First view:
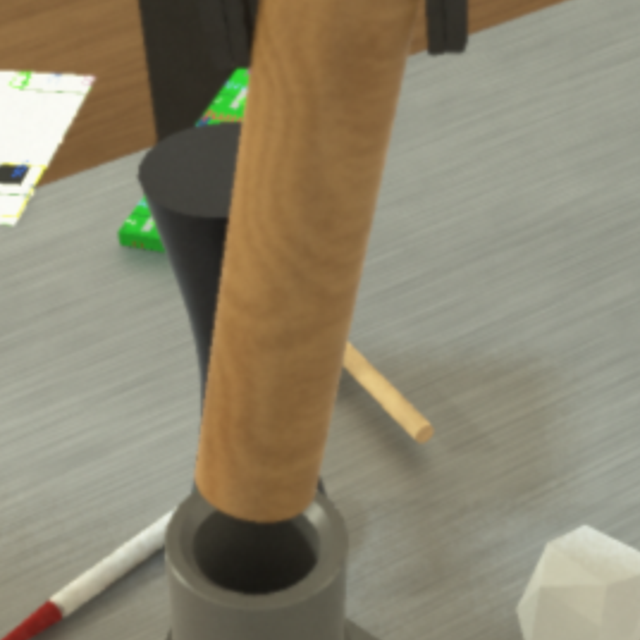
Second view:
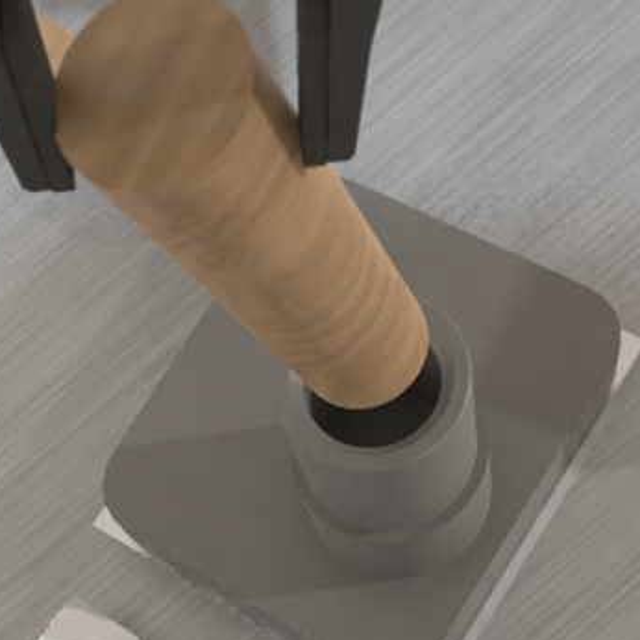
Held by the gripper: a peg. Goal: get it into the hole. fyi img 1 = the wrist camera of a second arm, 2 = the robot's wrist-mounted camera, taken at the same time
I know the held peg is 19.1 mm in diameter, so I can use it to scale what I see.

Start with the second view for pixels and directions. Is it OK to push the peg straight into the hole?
No. Tilt the peg's rear end 9 degrees right and 6 degrees away from the camera, pivoting on its tip. Then guide it straight in.

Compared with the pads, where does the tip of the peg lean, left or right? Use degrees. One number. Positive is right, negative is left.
15
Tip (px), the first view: (255, 481)
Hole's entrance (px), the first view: (256, 537)
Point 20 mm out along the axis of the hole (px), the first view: (255, 449)
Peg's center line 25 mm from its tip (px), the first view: (278, 347)
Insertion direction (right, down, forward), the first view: [-0.03, 0.62, 0.78]
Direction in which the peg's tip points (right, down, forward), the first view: [-0.17, 0.70, 0.69]
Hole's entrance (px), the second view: (370, 378)
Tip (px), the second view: (361, 343)
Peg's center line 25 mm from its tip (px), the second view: (316, 289)
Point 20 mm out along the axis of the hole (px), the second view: (356, 322)
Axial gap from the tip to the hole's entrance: 13 mm
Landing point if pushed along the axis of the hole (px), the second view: (370, 378)
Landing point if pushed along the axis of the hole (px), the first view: (256, 537)
